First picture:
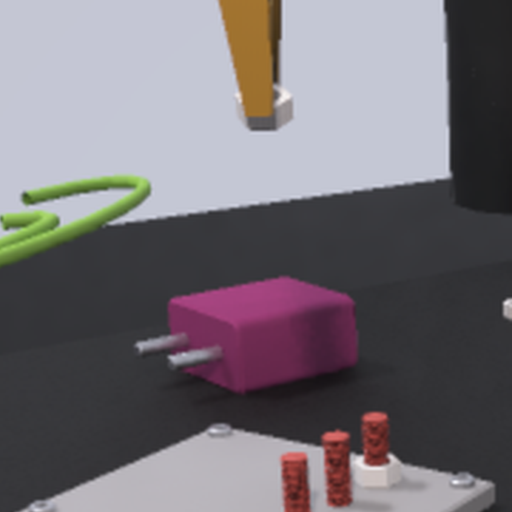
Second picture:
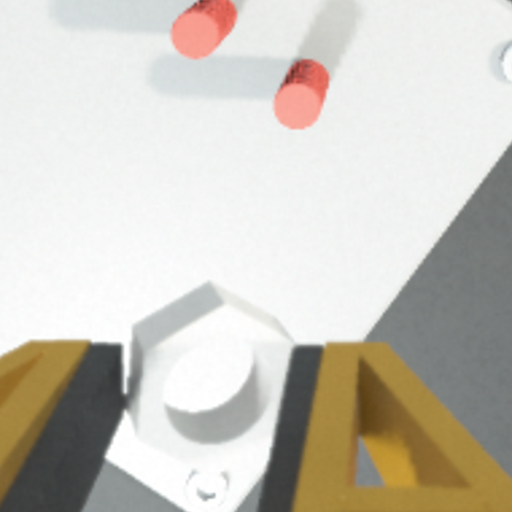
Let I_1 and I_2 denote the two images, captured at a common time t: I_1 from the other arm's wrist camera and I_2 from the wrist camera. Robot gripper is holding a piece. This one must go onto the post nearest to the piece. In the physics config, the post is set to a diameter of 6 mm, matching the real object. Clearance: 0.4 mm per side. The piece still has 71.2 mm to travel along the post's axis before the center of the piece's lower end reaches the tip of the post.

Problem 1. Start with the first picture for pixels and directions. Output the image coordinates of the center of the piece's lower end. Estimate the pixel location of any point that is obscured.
(265, 119)
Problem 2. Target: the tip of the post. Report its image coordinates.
(293, 456)
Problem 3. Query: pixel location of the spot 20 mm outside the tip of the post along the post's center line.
(287, 366)
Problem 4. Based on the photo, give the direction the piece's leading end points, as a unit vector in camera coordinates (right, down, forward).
[-0.04, 0.74, 0.67]
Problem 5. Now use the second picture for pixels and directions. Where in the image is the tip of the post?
(297, 106)
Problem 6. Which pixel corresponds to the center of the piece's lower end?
(201, 360)
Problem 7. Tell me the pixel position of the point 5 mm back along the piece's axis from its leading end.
(218, 391)
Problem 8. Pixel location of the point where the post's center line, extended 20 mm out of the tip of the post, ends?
(280, 148)
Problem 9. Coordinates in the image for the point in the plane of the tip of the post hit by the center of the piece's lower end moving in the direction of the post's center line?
(297, 115)
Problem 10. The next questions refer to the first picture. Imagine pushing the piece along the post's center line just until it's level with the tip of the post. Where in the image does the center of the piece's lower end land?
(288, 456)
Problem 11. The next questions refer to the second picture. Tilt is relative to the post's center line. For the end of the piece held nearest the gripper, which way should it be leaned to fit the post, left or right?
left
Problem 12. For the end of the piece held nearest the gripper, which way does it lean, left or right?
right
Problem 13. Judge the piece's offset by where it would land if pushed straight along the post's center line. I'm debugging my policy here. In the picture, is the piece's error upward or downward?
Downward
